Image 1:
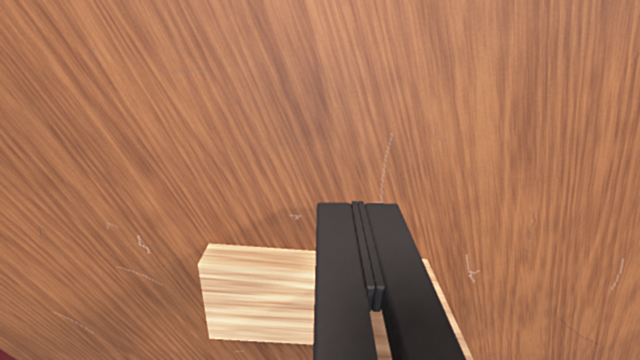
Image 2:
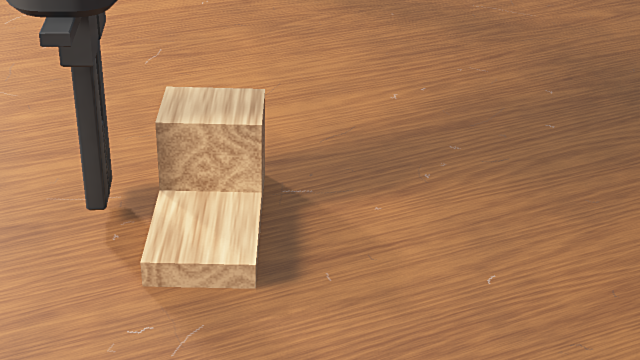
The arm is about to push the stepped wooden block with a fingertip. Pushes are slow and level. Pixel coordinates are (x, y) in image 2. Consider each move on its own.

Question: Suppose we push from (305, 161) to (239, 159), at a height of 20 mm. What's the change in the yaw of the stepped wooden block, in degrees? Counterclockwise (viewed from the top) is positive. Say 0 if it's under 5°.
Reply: 6

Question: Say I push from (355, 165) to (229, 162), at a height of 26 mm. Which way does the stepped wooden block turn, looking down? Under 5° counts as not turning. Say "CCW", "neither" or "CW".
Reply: neither
